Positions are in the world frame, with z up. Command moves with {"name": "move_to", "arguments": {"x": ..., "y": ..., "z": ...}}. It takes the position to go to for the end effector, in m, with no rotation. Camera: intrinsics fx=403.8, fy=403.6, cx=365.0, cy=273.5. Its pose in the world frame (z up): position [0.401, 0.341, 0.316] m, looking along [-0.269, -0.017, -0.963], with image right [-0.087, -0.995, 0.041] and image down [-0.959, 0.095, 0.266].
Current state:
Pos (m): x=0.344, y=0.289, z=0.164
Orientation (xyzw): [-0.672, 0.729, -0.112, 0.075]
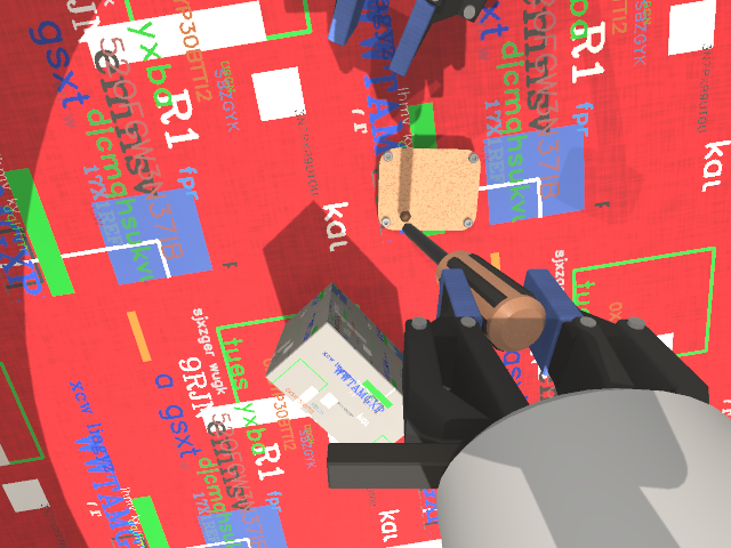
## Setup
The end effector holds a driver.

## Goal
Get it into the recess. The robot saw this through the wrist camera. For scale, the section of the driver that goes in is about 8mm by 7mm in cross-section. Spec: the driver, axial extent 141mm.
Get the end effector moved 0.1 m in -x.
{"name": "move_to", "arguments": {"x": 0.244, "y": 0.289, "z": 0.164}}
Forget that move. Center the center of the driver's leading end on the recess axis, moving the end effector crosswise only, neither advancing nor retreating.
{"name": "move_to", "arguments": {"x": 0.350, "y": 0.288, "z": 0.164}}
